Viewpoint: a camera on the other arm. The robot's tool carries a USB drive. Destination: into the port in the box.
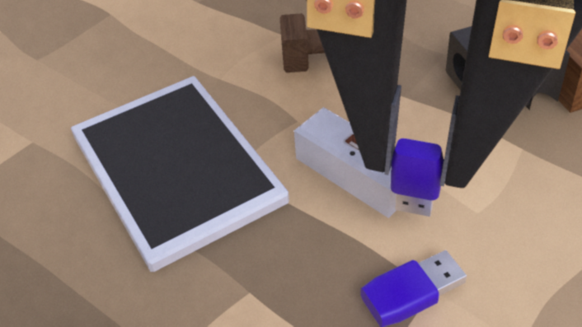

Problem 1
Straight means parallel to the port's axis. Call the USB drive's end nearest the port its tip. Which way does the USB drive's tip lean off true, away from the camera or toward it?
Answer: Away

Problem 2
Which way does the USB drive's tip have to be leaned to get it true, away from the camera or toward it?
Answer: Toward

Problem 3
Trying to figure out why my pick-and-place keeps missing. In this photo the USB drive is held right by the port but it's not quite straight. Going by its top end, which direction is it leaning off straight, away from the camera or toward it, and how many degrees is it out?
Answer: Toward the camera, 6°

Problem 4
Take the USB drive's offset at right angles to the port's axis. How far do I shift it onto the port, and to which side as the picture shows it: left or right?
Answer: 19.3 mm to the left

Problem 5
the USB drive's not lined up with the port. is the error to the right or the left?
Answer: to the right

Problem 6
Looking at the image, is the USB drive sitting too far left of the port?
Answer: No

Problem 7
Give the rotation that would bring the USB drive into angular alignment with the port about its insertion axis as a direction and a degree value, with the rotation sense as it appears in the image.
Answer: clockwise 26 deg

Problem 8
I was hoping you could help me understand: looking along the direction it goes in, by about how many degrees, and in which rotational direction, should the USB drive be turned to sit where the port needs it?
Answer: 26° clockwise

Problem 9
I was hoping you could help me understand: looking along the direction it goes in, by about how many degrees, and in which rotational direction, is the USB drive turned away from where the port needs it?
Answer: 26° counterclockwise

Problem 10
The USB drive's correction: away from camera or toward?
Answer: Away from the camera.

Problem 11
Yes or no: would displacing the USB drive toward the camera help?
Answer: No

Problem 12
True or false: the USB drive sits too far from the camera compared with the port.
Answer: False
